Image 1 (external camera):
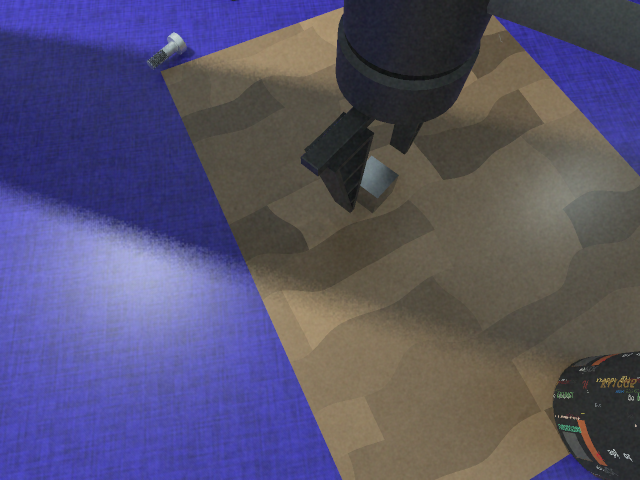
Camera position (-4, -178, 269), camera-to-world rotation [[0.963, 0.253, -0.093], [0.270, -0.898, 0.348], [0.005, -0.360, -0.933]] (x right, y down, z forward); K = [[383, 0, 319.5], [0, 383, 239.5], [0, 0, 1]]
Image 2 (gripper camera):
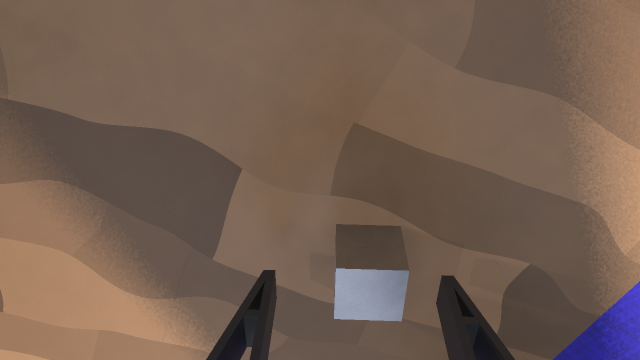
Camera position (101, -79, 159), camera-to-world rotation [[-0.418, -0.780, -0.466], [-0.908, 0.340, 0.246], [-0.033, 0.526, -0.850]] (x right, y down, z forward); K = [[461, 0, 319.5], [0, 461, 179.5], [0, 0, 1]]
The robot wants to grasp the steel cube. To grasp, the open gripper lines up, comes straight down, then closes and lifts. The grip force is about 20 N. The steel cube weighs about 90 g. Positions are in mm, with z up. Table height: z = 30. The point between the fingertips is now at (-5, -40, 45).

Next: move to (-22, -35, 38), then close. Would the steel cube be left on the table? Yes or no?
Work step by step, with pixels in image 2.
Open fingertips: (286, 306) and (434, 310)
Their height above the table: 8 mm
Way in: clear.
Between the pads: nothing. They close 4 mm to the side of it.
Answer: Yes
